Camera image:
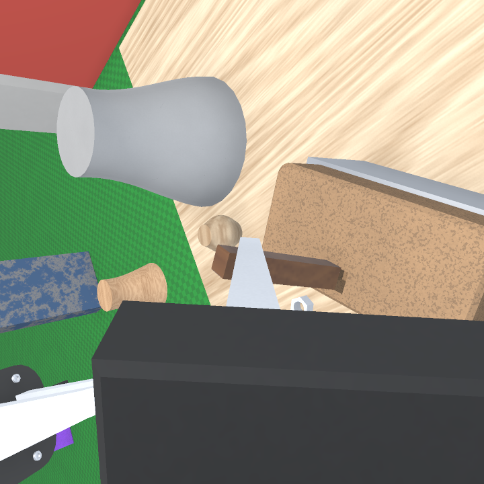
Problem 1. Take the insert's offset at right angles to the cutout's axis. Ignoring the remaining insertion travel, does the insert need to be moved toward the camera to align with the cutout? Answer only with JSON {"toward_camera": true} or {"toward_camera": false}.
{"toward_camera": false}
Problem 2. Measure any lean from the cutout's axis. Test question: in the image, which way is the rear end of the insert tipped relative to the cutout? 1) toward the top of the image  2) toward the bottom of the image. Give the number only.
1
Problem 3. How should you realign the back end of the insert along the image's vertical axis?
Tilt it down
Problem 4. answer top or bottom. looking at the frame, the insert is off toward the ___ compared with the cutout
top
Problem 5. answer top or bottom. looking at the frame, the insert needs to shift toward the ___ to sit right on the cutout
bottom
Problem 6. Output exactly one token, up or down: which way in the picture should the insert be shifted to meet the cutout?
down
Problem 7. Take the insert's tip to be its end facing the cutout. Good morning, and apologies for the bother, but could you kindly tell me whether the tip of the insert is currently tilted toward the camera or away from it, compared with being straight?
Toward
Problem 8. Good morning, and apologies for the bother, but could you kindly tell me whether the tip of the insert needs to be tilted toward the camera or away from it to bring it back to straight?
Away
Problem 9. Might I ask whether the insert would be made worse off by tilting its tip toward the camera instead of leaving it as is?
Yes
